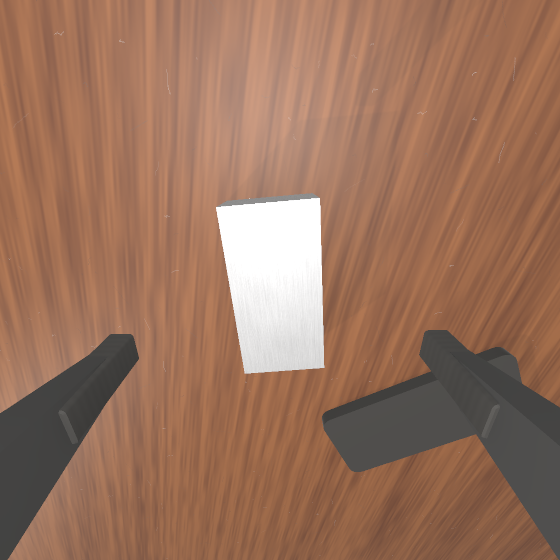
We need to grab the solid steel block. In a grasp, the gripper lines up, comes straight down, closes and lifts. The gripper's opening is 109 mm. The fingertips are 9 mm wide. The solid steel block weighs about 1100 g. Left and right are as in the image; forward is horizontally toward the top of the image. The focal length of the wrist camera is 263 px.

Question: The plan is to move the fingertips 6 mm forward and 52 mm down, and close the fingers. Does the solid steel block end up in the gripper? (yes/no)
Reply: yes

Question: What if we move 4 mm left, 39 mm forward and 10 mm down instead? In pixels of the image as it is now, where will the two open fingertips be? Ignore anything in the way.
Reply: (116, 240) and (419, 236)

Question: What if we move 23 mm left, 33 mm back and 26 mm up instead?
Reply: (51, 474) and (371, 469)

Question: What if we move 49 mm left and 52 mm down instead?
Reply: (94, 289) and (287, 287)

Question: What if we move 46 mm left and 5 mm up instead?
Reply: (2, 356) and (302, 352)

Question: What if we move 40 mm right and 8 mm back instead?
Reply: (242, 362) and (516, 358)

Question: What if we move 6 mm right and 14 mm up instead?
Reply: (134, 372) and (460, 368)

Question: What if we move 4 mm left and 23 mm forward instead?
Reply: (112, 293) and (423, 289)
